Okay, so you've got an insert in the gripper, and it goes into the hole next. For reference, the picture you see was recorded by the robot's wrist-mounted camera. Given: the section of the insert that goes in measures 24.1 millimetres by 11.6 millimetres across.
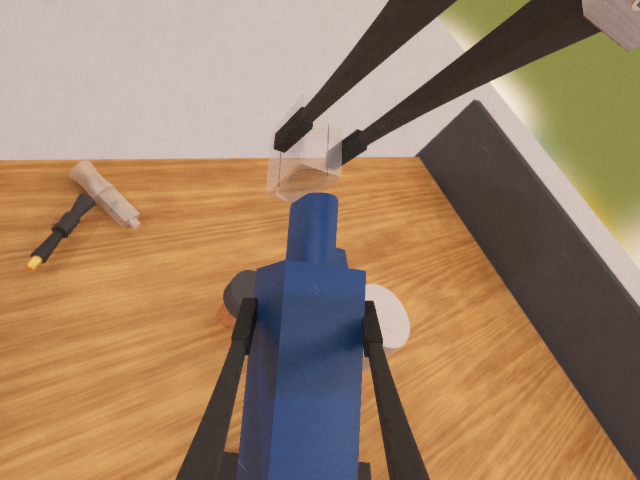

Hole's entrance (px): (301, 187)
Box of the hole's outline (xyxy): [277, 171, 327, 201]
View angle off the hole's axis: 61 degrees
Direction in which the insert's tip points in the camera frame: [0.07, -0.98, 0.21]
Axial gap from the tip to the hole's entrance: 10.3 mm
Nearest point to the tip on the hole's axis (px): (300, 211)
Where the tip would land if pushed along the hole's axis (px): (314, 176)

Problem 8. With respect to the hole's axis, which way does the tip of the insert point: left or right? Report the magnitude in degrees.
2 degrees right

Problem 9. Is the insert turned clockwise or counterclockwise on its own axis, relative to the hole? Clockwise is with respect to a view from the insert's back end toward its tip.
Counterclockwise

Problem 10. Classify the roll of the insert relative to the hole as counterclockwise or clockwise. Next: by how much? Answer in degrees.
4 degrees counterclockwise

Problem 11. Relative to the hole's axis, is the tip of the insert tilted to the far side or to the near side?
Near side

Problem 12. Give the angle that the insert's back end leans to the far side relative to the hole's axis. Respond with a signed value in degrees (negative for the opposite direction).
10

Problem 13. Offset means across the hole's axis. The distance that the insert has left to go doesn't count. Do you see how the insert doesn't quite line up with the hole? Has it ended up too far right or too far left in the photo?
It's ended up too far right.

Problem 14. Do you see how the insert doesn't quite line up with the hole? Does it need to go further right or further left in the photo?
It needs to go further left.

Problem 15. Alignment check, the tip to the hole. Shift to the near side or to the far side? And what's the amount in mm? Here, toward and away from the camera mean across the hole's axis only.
8.7 mm to the far side

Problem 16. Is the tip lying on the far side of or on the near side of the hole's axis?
Near side

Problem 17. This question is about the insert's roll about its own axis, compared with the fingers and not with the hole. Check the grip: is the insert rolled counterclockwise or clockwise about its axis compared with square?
Clockwise
